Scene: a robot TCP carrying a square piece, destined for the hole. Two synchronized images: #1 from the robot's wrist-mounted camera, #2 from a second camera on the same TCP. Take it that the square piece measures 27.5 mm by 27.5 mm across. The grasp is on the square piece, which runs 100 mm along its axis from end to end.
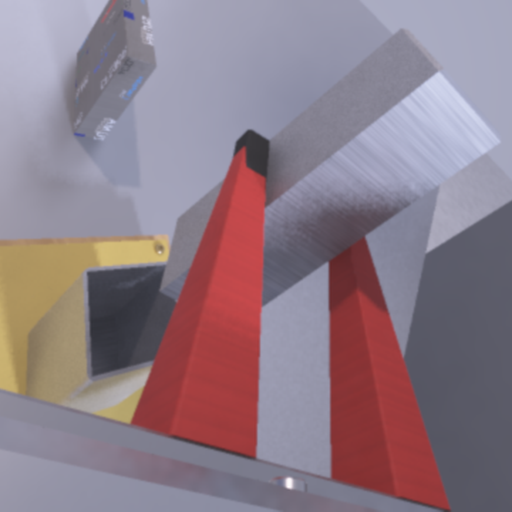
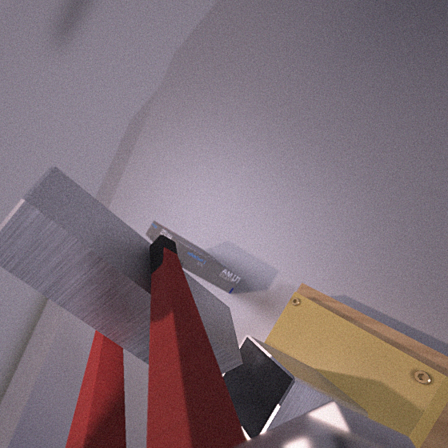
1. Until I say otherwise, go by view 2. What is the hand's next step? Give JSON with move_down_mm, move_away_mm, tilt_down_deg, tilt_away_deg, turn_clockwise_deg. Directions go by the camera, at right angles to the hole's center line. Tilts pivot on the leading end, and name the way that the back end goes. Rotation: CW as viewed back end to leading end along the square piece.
{"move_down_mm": 7.1, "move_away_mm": 2.9, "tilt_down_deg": 9, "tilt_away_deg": 1, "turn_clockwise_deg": -27}
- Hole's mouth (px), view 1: [136, 312]
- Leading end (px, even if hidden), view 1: [201, 272]
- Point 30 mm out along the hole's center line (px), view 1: [181, 272]
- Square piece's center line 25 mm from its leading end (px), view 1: [253, 231]
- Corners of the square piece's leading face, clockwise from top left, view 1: [177, 224], [232, 257], [226, 324], [161, 291]
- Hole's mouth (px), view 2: [250, 384]
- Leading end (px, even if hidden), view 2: [211, 348]
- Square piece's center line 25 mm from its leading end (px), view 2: [171, 318]
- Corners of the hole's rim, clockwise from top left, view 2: [247, 336], [293, 379], [254, 443], [215, 389]
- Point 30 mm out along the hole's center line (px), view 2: [201, 363]
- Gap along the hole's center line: 29.4 mm
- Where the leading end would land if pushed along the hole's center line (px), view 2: [259, 370]
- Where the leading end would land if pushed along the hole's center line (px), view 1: [157, 309]
